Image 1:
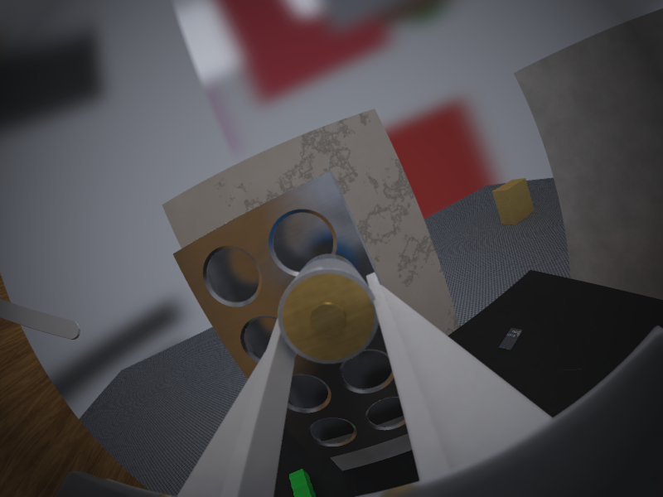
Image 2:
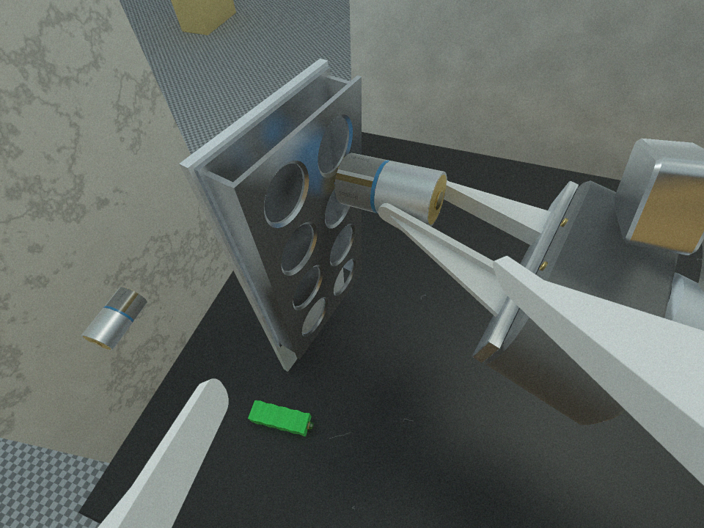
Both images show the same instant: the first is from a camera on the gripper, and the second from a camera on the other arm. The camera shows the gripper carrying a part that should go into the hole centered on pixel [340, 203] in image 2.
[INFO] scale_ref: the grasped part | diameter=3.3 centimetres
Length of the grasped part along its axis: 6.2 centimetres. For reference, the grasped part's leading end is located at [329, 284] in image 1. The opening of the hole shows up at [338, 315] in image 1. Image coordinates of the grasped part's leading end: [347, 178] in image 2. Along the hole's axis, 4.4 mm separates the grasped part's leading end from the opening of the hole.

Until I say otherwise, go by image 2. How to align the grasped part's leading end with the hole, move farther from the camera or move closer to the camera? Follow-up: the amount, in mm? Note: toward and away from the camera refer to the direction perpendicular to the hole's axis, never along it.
farther, 13.3 mm

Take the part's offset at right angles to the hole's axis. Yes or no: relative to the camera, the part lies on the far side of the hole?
No

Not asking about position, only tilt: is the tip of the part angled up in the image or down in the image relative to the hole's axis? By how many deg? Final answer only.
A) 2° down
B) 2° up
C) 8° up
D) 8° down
D

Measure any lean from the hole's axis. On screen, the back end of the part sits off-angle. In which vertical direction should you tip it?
Down

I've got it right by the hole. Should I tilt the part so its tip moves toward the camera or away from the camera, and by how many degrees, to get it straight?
Tip toward the camera, 3°

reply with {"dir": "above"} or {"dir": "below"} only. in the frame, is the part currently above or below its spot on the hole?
{"dir": "above"}
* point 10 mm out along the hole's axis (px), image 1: [338, 323]
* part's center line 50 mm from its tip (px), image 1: [328, 309]
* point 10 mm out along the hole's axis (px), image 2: [352, 209]
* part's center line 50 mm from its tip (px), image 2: [419, 196]
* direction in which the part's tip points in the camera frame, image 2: [-0.87, -0.30, 0.39]
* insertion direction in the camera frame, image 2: [-0.85, -0.42, 0.32]
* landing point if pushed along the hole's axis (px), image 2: [341, 176]
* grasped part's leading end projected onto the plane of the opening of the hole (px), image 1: [329, 281]

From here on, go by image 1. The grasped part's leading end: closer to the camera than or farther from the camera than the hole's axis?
closer

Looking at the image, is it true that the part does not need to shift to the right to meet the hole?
No

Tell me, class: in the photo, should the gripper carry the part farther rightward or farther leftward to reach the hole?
It should carry it farther rightward.
